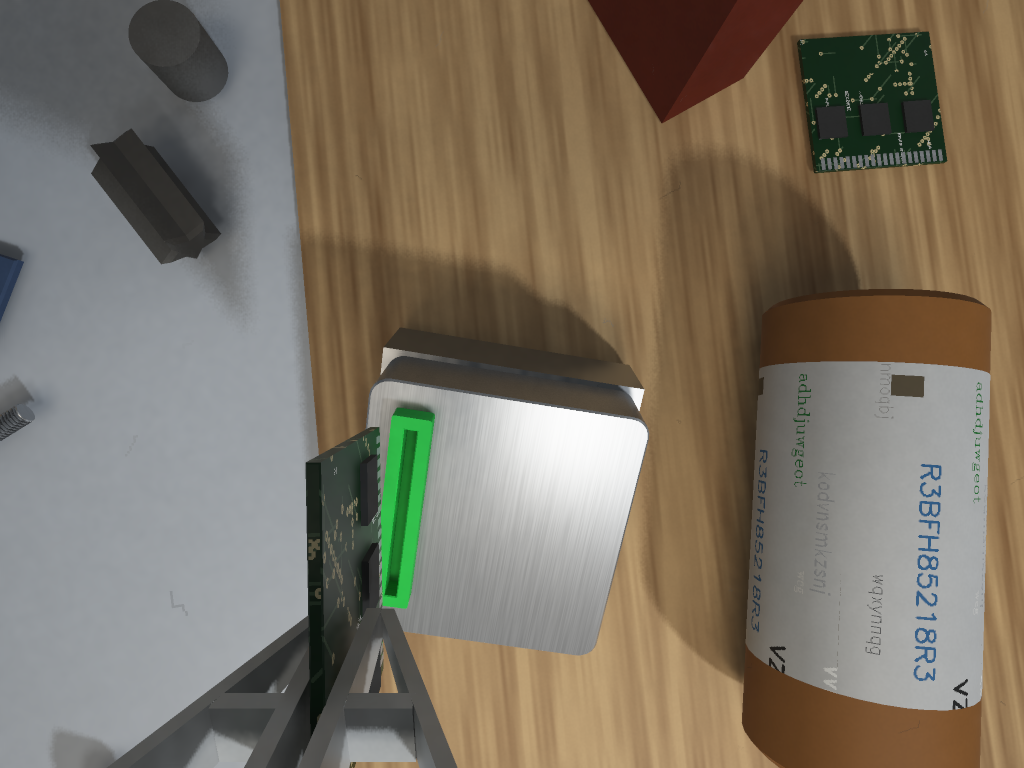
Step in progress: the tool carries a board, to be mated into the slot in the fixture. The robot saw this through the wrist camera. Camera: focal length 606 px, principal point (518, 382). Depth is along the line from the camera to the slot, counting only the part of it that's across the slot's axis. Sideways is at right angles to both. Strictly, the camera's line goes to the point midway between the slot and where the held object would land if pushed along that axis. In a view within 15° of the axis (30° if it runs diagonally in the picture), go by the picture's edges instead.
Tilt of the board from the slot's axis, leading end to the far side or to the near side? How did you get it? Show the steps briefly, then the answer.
Leading end at (377, 547)
30 mm back along its center line: (340, 616)
If it were straight, that would be at (324, 681)
The difference has a component of 57.8 px to the near side
At about 6.37 px/mm, that's 57.8 / 6.37 = 9.1 mm
Its back end leans asin(9.1 / 30) = 18° that way, so its leading end points to the far side
Final answer: Far side

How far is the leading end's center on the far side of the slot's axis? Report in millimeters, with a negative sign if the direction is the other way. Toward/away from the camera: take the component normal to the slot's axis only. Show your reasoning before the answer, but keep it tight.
Leading end at (377, 547), slot at (399, 517)
Gap along the axis ≈ 30.8 mm
Pushed straight in, it lands at (407, 469)
Its miss has a component of 48.4 px to the near side
Scale that way ≈ 3.92 px/mm
Offset = 48.4 / 3.92 = 12.3 mm
Final answer: -12.3

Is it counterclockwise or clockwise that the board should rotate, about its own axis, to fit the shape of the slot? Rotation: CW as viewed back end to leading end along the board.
Clockwise

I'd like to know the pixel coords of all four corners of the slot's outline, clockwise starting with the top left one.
(404, 429), (417, 431), (396, 597), (384, 595)

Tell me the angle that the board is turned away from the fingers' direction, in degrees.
18 degrees

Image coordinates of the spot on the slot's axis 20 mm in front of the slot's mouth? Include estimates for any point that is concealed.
(381, 570)

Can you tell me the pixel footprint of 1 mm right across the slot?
4.4

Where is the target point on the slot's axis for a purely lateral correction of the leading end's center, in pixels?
(368, 606)

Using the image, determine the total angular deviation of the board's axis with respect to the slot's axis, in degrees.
18 degrees
